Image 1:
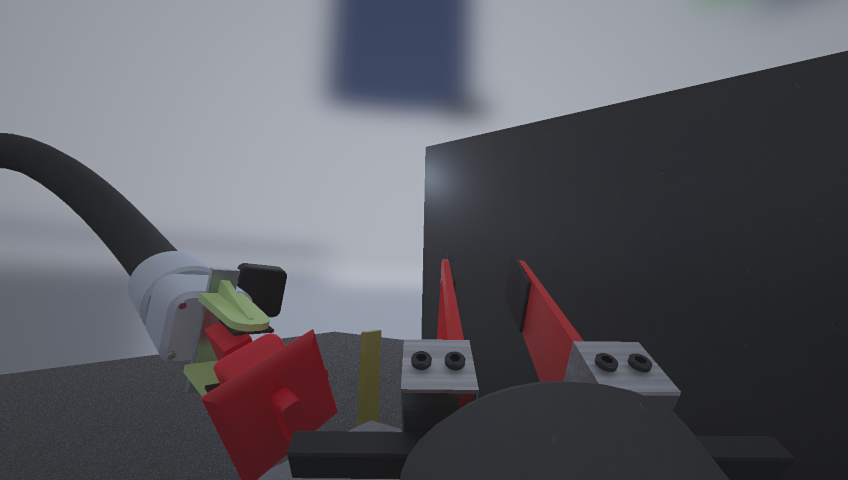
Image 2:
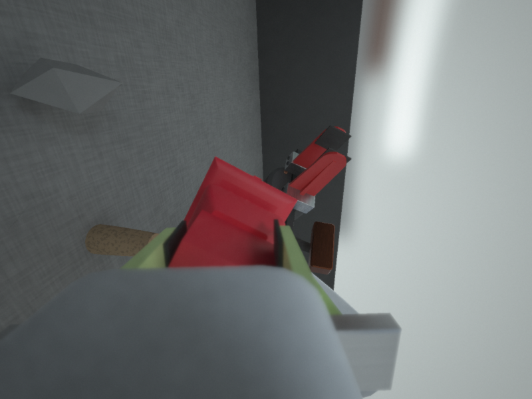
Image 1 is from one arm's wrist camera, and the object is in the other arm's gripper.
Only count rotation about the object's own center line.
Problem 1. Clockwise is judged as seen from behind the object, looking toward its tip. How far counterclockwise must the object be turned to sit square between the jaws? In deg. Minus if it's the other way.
29
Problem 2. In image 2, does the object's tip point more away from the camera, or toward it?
away
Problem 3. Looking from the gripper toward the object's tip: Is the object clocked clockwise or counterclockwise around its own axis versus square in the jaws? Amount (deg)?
29° clockwise
